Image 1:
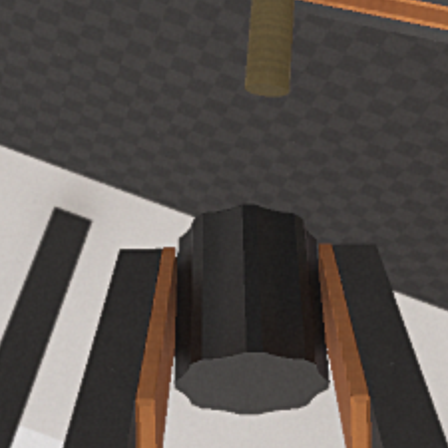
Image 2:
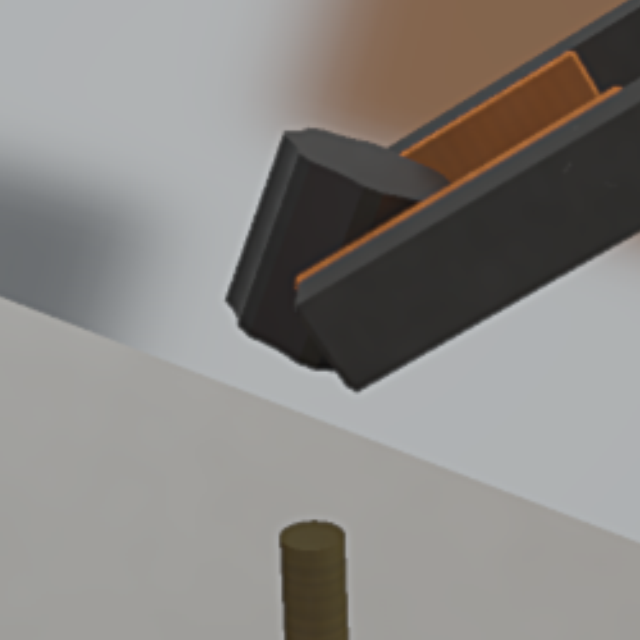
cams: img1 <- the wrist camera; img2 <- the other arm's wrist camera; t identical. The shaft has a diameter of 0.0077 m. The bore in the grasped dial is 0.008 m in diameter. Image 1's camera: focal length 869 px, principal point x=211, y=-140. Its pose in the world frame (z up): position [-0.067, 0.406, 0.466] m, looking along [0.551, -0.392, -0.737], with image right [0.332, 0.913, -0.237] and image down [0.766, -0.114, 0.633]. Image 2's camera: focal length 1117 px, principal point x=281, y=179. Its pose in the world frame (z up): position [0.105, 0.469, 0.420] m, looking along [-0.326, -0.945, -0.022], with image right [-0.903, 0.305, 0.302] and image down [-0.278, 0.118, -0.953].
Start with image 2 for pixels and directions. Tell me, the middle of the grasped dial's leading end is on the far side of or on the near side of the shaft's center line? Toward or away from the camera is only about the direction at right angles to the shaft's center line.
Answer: Far side
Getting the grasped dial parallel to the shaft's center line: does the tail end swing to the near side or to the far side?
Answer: Far side
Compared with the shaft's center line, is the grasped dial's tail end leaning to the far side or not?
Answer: No
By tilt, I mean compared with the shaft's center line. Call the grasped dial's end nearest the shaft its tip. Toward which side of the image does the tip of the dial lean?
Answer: Left
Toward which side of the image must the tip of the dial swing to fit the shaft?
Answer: Right
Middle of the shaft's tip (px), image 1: x=266, y=90
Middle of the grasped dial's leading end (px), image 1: x=246, y=240
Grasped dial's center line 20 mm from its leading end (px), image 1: x=251, y=379
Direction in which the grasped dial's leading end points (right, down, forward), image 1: [0.00, -0.62, 0.78]
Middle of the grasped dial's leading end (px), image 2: x=313, y=331
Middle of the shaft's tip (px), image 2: x=312, y=534
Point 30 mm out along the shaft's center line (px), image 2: x=301, y=282
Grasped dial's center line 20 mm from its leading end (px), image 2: x=373, y=171
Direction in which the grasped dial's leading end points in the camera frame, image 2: [-0.32, 0.91, 0.26]
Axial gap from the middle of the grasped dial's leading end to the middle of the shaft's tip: 23.9 mm
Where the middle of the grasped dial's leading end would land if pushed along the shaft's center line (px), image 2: x=321, y=529
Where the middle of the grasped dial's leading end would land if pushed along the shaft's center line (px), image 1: x=258, y=88
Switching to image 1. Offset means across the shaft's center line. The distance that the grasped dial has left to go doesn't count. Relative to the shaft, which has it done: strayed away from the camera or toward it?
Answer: toward
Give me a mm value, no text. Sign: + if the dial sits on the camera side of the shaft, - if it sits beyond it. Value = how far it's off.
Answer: 1.0
